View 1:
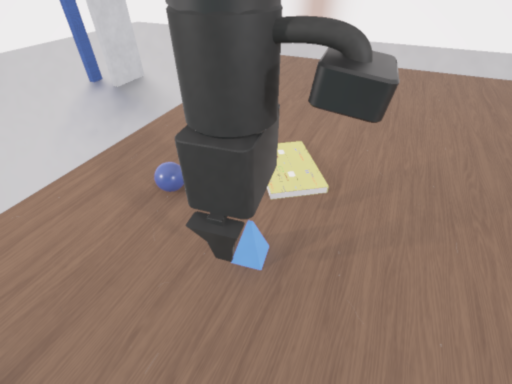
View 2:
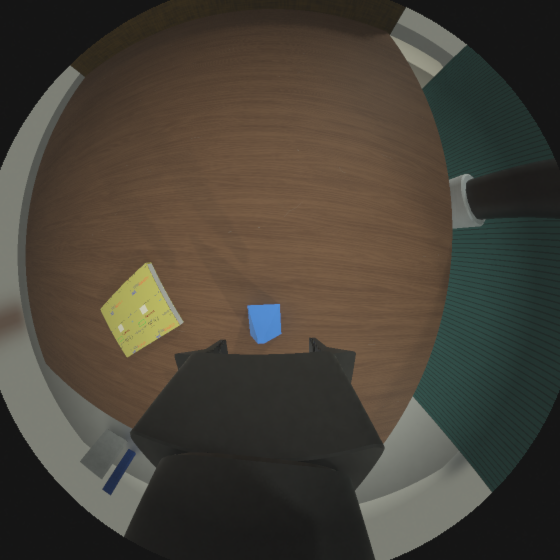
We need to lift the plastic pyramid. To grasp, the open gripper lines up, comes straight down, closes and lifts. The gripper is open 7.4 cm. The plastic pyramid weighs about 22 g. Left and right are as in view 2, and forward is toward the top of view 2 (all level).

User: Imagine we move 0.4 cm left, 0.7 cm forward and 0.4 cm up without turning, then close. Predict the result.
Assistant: It's held firmly, and lifts cleanly.

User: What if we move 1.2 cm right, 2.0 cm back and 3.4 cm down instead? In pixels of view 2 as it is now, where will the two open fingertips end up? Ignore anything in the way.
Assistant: (247, 349) and (314, 346)

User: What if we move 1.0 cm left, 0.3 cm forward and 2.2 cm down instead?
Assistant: (222, 334) and (295, 332)

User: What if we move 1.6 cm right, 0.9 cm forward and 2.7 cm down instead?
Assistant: (247, 327) and (320, 324)

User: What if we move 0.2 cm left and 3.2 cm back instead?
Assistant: (228, 374) and (304, 373)
